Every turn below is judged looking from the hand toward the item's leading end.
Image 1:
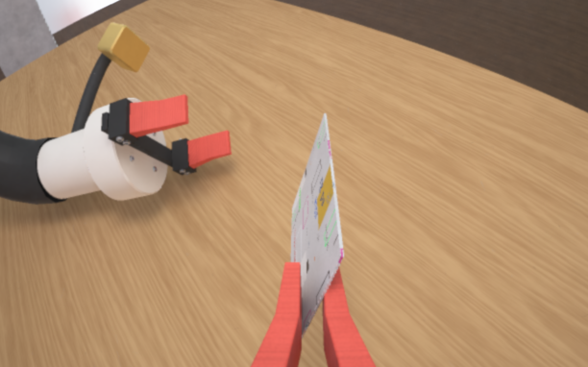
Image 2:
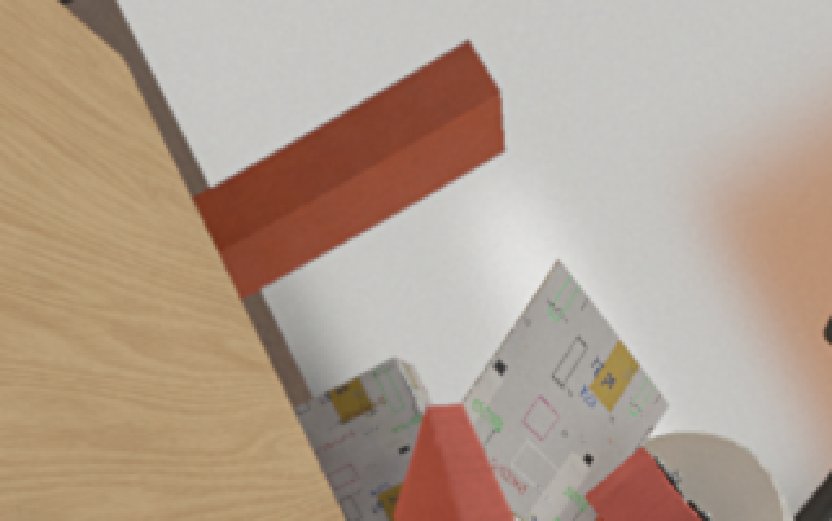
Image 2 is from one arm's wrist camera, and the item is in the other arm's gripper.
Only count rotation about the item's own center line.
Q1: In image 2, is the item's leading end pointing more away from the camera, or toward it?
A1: Toward
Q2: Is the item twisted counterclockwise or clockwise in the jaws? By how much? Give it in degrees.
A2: Clockwise, 17°
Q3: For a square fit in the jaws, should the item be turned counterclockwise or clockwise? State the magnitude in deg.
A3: Counterclockwise, 17°
